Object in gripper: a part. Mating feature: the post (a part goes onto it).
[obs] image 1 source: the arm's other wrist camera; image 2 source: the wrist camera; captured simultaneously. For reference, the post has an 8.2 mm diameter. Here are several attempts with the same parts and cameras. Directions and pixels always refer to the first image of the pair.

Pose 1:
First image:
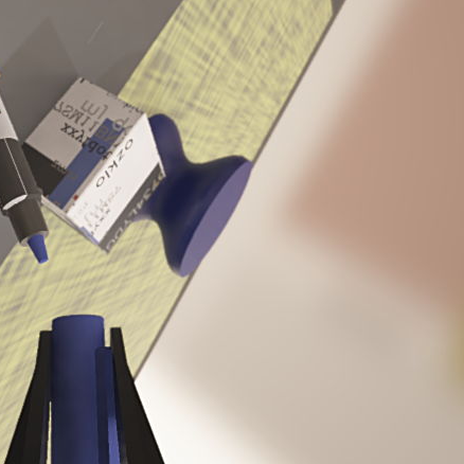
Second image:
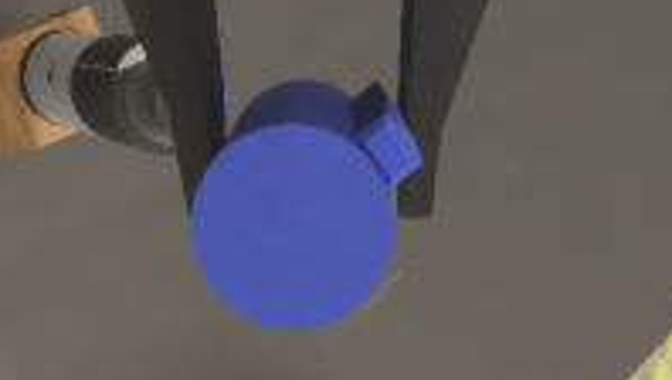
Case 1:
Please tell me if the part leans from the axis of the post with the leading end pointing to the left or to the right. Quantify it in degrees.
right, 22°
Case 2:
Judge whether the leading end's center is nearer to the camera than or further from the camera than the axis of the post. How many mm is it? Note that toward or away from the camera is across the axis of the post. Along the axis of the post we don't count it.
further, 3 mm
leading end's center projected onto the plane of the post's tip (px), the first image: (54, 260)

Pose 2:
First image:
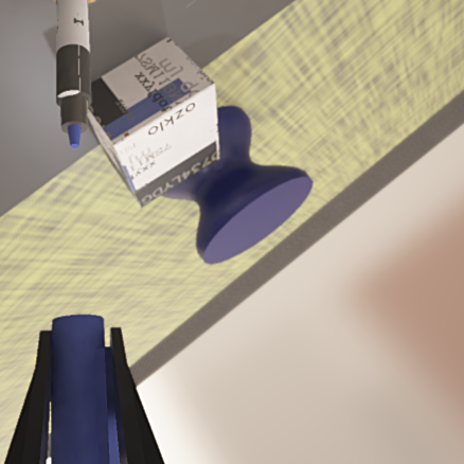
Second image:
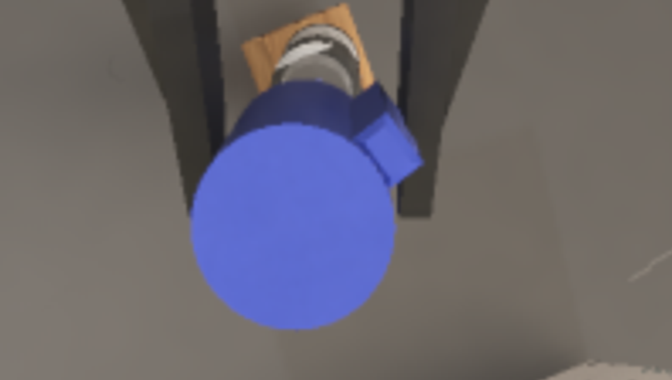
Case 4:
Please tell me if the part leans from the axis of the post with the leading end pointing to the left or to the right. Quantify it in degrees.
0°
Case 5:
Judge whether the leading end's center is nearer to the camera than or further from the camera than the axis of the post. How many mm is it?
0 mm
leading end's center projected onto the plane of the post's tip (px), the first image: (74, 146)

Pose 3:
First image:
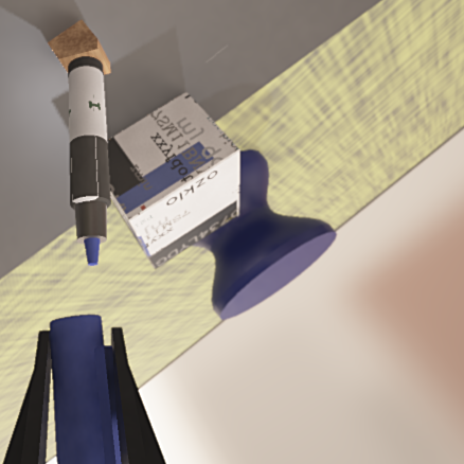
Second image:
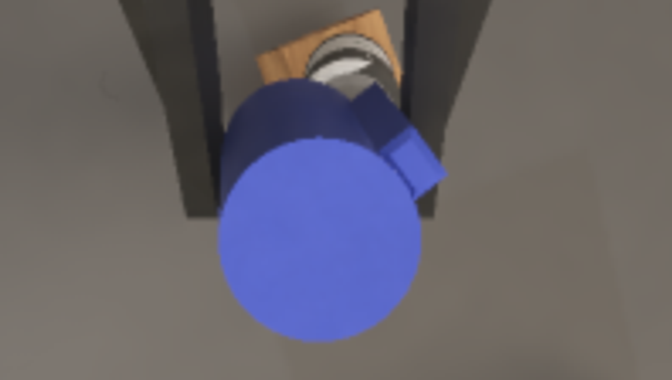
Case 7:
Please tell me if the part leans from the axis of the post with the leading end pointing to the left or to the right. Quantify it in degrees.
left, 4°
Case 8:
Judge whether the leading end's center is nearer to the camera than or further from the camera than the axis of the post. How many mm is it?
0 mm
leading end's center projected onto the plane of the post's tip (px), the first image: (74, 265)

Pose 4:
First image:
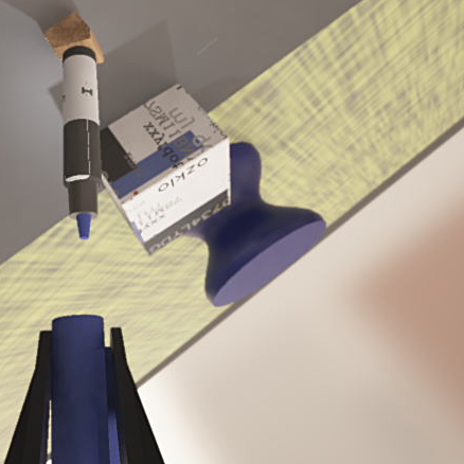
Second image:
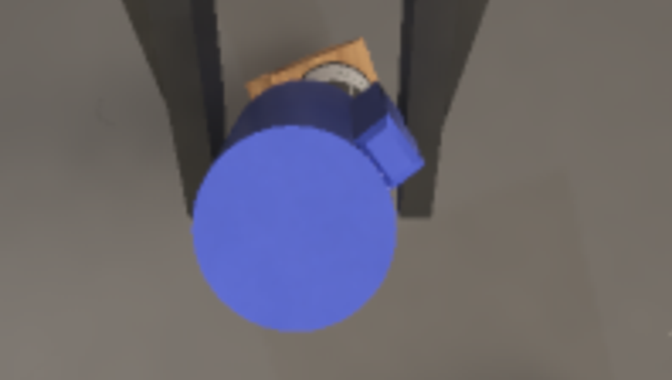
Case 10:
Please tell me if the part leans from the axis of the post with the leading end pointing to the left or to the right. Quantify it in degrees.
0°
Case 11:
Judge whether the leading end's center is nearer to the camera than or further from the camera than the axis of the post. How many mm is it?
nearer, 3 mm
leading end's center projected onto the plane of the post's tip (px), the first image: (76, 234)

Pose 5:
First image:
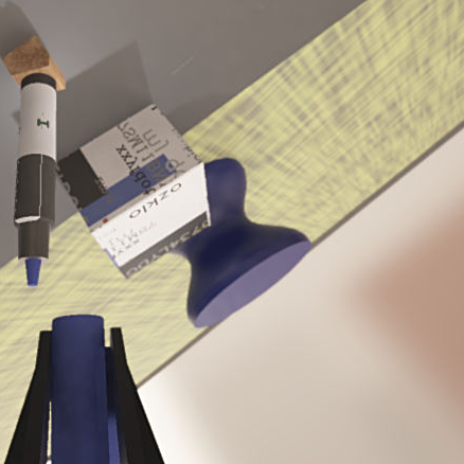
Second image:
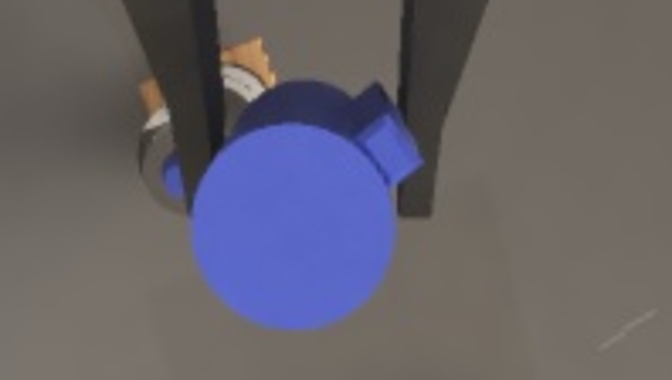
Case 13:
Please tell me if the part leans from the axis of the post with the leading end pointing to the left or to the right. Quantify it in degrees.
0°
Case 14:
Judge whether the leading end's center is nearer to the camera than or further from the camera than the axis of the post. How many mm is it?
nearer, 3 mm
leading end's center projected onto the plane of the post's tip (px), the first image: (77, 280)

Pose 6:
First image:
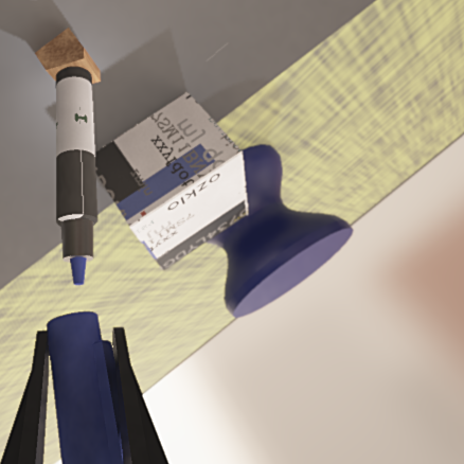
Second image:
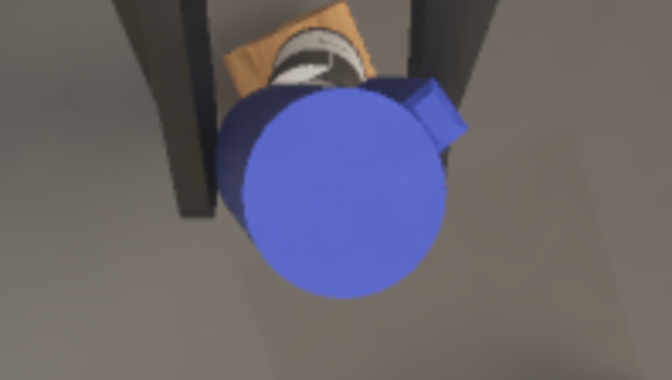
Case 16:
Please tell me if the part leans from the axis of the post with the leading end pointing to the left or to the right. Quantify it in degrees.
left, 8°
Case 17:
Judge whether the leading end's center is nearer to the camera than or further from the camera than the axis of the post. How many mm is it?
0 mm
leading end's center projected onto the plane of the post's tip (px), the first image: (71, 284)
